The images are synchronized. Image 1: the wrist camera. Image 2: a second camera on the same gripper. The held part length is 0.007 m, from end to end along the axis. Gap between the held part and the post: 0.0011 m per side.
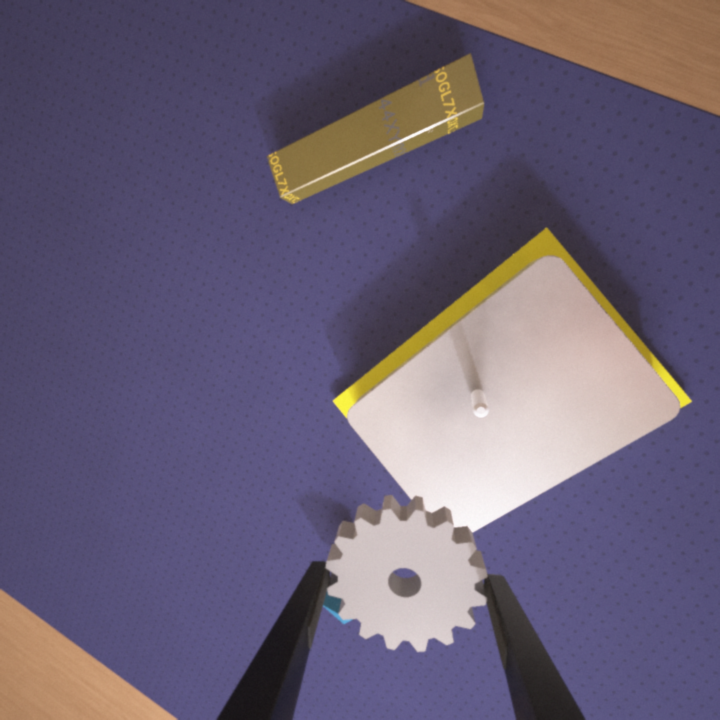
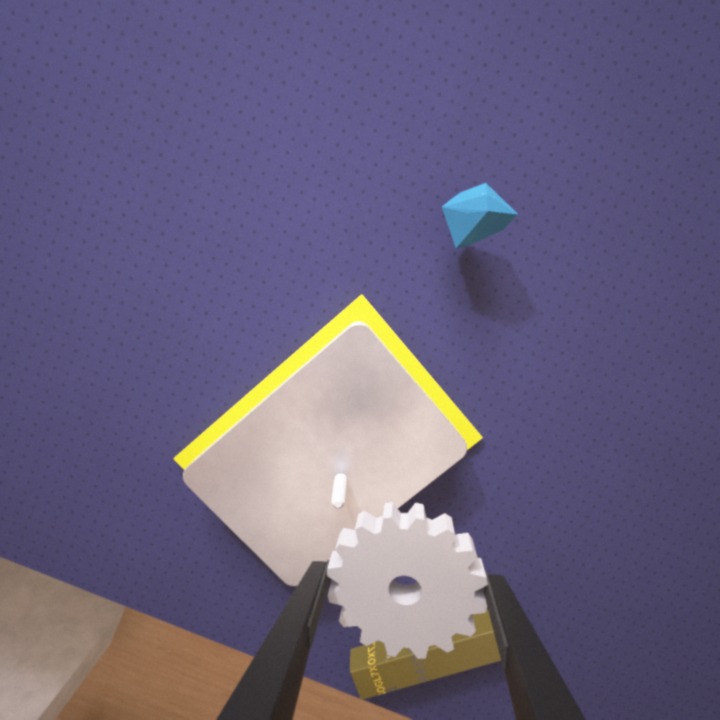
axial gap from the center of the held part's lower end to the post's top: 78 mm
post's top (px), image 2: (338, 504)
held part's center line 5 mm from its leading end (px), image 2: (405, 584)
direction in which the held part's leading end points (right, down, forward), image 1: [0.12, -0.17, 0.98]
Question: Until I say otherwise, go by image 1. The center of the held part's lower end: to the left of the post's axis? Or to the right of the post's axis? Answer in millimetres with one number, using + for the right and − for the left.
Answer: -25
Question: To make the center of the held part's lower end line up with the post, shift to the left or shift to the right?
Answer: right
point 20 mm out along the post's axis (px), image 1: (484, 425)
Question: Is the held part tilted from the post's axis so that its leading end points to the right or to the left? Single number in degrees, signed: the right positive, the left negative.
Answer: -7
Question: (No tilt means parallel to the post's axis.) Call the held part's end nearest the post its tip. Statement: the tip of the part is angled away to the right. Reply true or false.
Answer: false
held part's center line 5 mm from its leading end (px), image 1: (404, 576)
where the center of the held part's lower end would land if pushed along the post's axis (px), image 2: (386, 459)
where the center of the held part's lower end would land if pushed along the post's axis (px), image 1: (425, 453)
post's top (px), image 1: (481, 410)
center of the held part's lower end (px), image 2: (405, 571)
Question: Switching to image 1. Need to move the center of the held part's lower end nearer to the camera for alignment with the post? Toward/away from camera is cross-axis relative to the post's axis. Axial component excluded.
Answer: yes
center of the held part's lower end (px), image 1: (404, 564)
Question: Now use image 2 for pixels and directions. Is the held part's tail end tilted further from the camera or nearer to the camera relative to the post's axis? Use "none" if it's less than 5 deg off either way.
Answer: none
